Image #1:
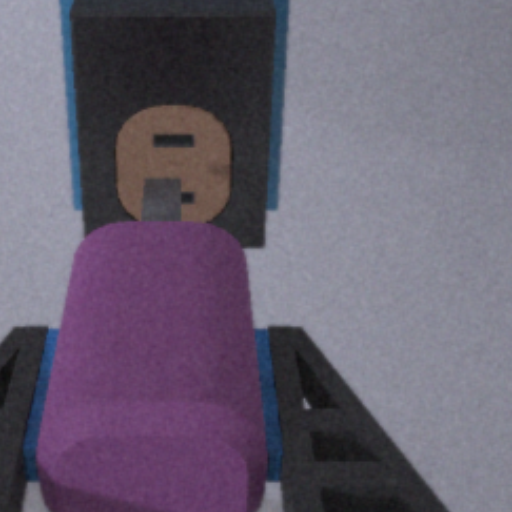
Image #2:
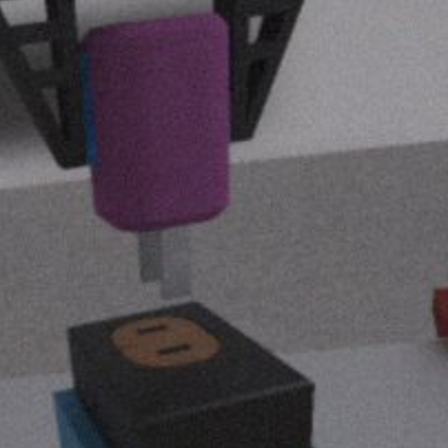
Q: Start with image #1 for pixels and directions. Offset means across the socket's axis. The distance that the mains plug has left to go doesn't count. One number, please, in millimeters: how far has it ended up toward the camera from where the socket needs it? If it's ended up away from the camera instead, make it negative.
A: -1.1 mm

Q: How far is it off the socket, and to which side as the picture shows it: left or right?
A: 1.6 mm to the left

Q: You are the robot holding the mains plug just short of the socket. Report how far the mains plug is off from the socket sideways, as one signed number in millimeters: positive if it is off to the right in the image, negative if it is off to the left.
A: -1.6 mm
